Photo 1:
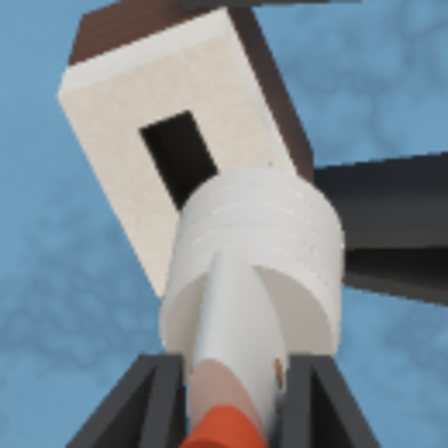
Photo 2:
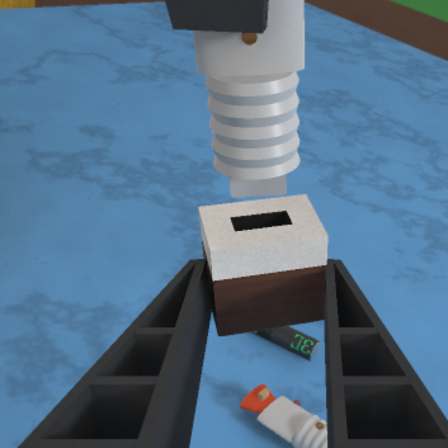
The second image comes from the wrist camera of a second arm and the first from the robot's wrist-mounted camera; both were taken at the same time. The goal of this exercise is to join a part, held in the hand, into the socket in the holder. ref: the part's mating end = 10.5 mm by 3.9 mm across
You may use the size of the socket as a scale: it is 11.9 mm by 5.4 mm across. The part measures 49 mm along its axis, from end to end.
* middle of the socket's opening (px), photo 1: x=188, y=172
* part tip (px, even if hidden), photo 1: x=263, y=212
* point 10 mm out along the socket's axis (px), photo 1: x=182, y=217
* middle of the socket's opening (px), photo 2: x=261, y=220
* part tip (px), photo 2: x=258, y=191
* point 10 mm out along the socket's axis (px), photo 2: x=259, y=177
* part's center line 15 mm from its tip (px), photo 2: x=254, y=114
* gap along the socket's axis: 1.12 cm
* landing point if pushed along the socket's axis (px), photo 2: x=260, y=241
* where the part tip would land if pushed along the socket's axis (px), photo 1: x=266, y=161

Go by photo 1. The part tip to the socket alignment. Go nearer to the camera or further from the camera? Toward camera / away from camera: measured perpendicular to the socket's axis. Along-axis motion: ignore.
further

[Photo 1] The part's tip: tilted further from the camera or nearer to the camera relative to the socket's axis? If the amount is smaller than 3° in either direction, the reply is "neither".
neither

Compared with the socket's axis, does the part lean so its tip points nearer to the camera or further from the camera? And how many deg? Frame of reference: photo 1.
2° nearer

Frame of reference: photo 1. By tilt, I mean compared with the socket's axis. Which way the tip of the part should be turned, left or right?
It should be turned to the left.

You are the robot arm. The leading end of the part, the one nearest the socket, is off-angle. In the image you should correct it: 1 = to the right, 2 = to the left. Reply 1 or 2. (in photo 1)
2

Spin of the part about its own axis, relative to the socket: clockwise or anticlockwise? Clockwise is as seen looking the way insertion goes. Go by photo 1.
clockwise

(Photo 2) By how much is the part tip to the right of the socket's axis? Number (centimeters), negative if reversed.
-0.03
